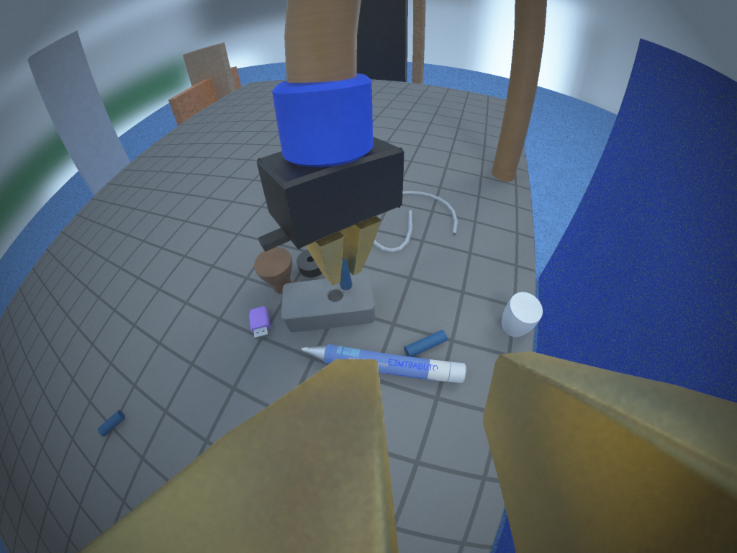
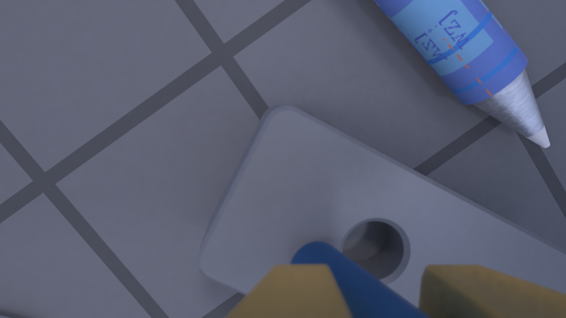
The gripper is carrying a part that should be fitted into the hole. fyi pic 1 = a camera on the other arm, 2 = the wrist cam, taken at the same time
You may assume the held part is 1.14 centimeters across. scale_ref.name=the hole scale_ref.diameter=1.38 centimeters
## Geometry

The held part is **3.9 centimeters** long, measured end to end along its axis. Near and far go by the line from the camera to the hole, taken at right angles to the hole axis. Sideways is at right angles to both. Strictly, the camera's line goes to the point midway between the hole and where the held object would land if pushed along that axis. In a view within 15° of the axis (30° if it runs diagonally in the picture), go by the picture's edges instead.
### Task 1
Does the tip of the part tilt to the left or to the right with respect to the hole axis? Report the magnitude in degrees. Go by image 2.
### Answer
10° left
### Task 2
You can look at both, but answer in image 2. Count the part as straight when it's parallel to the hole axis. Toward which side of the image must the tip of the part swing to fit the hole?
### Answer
Right
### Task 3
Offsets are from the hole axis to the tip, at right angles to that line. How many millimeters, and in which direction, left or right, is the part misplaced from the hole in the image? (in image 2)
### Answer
12 mm, left
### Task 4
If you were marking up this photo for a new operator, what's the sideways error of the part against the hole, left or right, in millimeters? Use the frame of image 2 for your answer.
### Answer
Left, 12 mm
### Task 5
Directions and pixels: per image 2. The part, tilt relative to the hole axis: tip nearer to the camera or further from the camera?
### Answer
Further
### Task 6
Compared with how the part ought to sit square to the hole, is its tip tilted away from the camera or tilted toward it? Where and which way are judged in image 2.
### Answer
Away from the camera
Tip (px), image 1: (346, 284)
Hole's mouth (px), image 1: (335, 294)
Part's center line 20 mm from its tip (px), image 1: (343, 274)
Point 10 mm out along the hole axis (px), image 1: (334, 288)
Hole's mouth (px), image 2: (374, 253)
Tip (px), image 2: (316, 268)
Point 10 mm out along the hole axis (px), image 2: (392, 274)
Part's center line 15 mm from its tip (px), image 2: (342, 295)
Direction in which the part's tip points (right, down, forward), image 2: [-0.19, -0.01, 0.98]
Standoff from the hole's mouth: 3 mm
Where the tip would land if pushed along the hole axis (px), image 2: (314, 262)
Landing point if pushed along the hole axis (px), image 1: (346, 286)
